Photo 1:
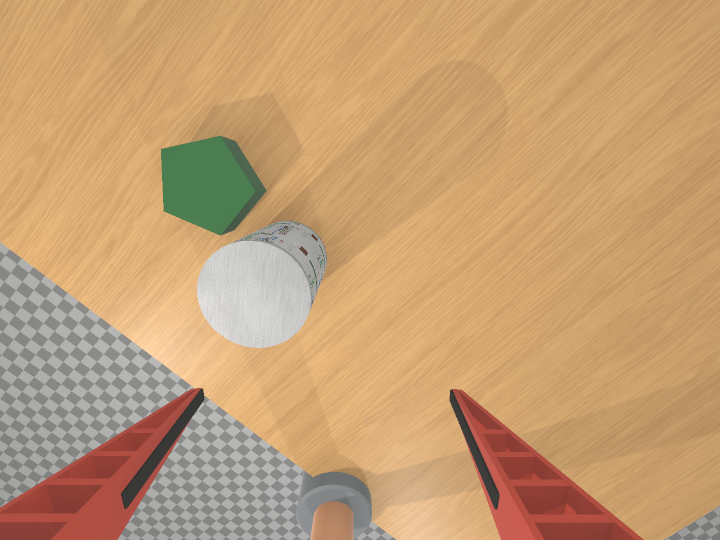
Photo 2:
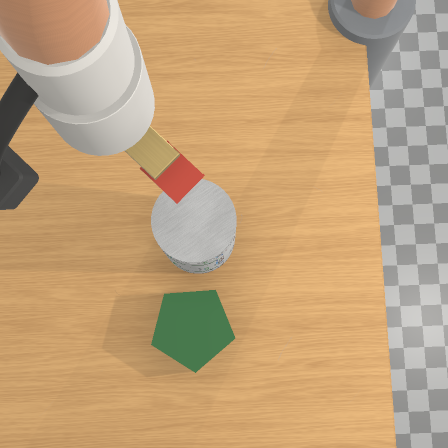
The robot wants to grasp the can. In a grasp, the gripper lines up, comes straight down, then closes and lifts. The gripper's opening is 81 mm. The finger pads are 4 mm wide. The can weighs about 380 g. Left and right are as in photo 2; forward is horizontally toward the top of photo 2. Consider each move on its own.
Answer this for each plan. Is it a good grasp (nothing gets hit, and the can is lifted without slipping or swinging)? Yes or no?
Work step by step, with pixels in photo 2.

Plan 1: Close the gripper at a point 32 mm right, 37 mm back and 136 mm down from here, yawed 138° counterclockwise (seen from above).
Open fingertips: (178, 182) and (184, 270)
Their height above the table: 80 mm
Way in: clear.
The fingers overlap it by 30 mm from their tips.
Width at the pads: 70 mm
Once gripped, the pads press on it about 15° from head-on.
Weight: about 380 g
Center of mass: (196, 229), 13 mm horizontally from the middle of where it's gripped
The pads can hold that.
Answer: Yes

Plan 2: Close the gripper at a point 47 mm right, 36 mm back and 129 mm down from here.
Open fingertips: (164, 193) and (229, 255)
Their height above the table: 87 mm
Way in: clear.
The fingers overlap it by 23 mm from their tips.
Width at the pads: 73 mm
Once gripped, the pads press on it head-on.
Weight: about 380 g
Center of mass: (196, 229), 2 mm horizontally from the middle of where it's gripped
The pads can hold that.
Answer: Yes

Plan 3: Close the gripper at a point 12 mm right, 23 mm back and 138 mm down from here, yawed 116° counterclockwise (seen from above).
Open fingertips: (144, 253) and (172, 169)
Their height above the table: 78 mm
Way in: clear.
The fingers overlap it by 32 mm from their tips.
They meet a corner or a slope.
That's too steep for friction to hold.
Answer: No
